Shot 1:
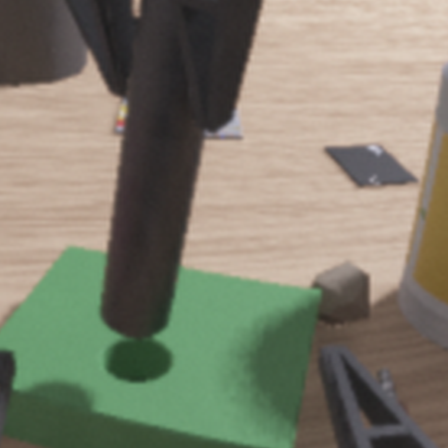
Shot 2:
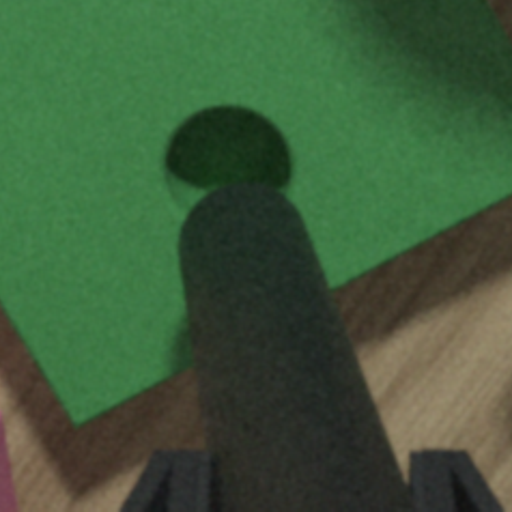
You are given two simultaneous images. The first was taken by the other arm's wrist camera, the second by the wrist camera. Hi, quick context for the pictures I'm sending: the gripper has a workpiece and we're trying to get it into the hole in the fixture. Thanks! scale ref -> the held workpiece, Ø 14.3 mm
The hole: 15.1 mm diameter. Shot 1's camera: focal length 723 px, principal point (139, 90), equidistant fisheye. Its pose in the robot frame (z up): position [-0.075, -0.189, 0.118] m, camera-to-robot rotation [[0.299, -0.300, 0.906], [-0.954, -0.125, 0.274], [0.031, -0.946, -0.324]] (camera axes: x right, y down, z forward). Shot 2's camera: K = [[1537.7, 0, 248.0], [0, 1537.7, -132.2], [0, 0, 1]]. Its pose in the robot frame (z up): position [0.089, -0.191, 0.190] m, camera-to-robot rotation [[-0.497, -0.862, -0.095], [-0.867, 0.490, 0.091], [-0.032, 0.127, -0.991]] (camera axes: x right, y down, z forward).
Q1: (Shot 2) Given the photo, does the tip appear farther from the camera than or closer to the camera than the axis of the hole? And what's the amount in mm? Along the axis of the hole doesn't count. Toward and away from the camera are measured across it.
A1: farther, 3.0 mm
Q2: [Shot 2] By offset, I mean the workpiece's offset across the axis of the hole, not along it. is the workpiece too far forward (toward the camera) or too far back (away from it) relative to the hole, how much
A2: too far back, 3.0 mm
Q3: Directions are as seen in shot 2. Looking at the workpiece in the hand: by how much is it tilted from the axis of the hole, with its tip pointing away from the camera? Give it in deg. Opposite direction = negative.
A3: +1
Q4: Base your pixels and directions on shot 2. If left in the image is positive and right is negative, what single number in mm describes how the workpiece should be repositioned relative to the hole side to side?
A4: +2.7 mm
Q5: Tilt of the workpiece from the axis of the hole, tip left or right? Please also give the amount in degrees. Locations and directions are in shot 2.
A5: left, 7°
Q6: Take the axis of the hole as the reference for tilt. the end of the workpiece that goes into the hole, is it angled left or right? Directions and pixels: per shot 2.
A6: left
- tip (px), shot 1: (134, 314)
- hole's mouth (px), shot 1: (136, 358)
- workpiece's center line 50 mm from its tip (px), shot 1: (171, 86)
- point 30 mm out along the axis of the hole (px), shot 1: (141, 240)
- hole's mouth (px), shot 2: (227, 171)
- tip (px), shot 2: (243, 246)
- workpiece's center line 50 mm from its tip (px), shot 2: (305, 482)
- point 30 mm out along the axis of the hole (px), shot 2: (213, 269)
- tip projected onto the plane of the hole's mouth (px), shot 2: (247, 198)
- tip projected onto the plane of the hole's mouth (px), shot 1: (132, 370)
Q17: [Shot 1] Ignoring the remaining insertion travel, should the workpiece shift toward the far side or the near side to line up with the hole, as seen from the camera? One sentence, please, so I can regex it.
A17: It should shift toward the far side.
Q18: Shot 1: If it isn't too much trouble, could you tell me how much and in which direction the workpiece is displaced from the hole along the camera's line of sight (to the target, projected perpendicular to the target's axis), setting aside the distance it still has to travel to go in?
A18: 4.0 mm toward the camera
